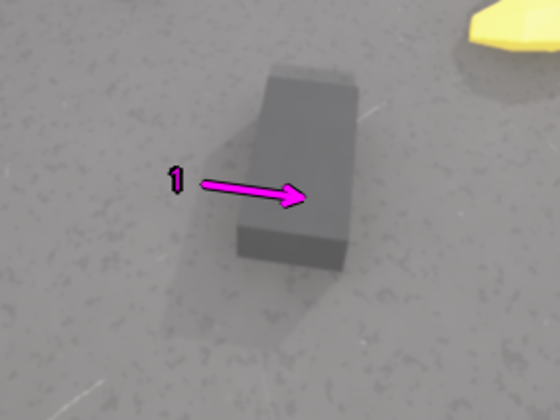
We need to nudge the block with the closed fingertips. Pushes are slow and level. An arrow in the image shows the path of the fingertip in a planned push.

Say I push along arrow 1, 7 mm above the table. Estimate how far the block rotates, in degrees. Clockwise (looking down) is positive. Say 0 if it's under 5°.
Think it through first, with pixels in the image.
The push goes from (204, 184) to (301, 197).
In the image, it goes mostly right.
The center of mass is at (302, 166). Projected to the push's height, it's at (301, 171).
The push's line passes below the center of mass.
Pushing right, below the center of mass, turns it counterclockwise.
Answer: -35
